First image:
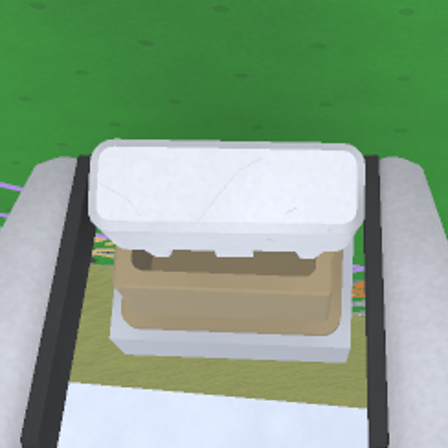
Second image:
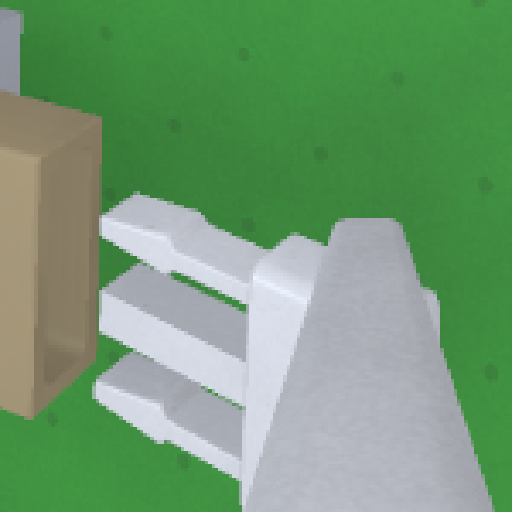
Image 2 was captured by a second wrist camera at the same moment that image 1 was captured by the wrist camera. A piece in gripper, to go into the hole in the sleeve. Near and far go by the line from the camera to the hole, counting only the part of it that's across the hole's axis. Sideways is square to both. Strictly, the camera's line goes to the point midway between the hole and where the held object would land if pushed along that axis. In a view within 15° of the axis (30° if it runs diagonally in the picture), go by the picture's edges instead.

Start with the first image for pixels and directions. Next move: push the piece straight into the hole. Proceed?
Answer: Not yet. Swing the piece's rear end 6.6 deg toward the top of the picture, pivoting on its tip. Move the piece 2.0 mm left. Then guide it straight in.
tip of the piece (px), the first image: [235, 233]
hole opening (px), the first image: [224, 245]
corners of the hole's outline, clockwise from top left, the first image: [135, 213], [317, 220], [315, 277], [130, 269]
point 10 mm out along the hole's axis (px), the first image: [220, 229]
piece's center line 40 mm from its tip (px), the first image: [228, 188]
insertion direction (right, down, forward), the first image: [-0.03, 0.34, 0.94]
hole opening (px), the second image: [68, 263]
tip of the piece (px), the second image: [116, 294]
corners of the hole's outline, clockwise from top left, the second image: [50, 170], [92, 142], [86, 352], [44, 390]
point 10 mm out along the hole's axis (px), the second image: [134, 285]
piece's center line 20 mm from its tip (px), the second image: [246, 359]
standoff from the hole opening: 7.3 mm
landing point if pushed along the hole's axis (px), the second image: [69, 278]
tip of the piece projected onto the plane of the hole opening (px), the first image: [238, 244]
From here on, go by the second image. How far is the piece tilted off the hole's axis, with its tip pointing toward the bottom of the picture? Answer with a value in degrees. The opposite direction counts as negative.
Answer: -5.5
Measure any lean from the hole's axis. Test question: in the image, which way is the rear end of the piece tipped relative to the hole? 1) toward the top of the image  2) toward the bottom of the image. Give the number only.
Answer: 2
